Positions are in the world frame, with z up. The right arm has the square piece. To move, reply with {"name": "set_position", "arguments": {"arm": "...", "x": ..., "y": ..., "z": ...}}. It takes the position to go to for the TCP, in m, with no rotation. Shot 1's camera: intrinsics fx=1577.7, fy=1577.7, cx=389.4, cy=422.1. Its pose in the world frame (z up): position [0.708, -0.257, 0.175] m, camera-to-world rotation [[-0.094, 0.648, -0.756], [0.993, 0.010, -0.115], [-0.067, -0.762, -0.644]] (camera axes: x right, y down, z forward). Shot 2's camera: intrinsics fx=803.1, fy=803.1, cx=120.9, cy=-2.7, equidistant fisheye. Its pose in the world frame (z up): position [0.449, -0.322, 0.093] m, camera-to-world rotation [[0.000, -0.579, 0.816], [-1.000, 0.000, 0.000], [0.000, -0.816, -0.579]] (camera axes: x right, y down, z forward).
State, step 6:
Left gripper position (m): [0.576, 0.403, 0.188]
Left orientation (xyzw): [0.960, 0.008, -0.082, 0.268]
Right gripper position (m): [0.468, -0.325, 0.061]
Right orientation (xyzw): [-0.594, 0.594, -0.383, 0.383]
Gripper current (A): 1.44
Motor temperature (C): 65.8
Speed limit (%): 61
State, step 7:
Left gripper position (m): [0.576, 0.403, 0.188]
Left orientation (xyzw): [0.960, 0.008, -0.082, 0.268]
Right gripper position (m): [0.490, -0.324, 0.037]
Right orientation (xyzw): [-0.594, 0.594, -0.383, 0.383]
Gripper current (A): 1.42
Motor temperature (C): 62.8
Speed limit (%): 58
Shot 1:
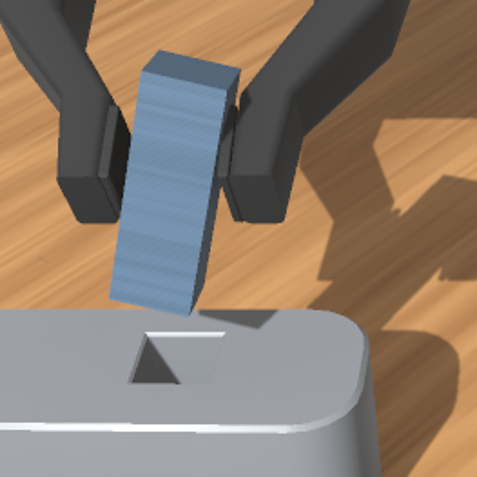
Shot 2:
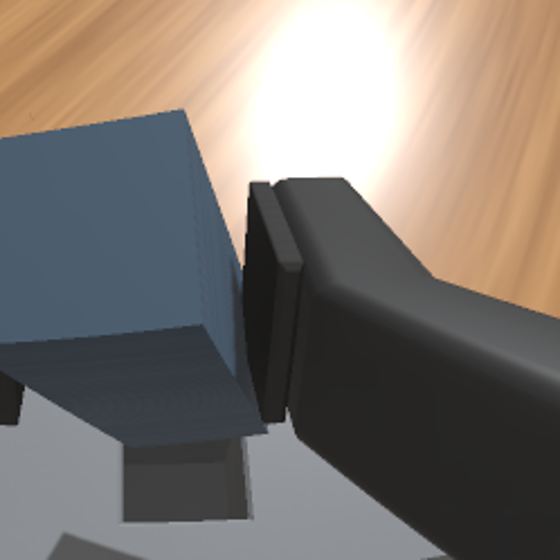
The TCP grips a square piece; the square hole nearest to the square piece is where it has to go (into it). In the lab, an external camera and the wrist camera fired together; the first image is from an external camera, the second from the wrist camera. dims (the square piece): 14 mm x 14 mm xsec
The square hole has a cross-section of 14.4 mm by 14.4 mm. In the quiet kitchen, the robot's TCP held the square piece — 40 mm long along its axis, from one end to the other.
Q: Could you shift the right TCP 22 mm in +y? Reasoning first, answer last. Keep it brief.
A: Now at [0.490, -0.324, 0.037]
Move by [0.000, 0.022, 0.000]
x: 0.490 + 0.000 = 0.490
y: -0.324 + 0.022 = -0.302
z: 0.037 + 0.000 = 0.037
Answer: {"name": "set_position", "arguments": {"arm": "right", "x": 0.490, "y": -0.302, "z": 0.037}}
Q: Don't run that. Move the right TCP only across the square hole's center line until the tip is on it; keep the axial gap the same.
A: {"name": "set_position", "arguments": {"arm": "right", "x": 0.487, "y": -0.324, "z": 0.037}}
